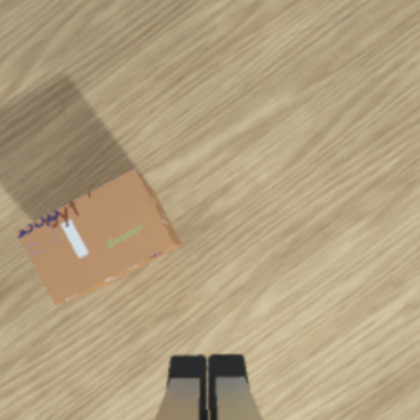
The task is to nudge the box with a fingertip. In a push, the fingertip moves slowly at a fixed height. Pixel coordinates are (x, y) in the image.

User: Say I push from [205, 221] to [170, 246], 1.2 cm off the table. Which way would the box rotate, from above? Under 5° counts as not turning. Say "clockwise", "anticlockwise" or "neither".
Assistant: clockwise

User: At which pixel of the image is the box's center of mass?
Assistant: [111, 239]

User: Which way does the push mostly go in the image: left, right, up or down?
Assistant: left
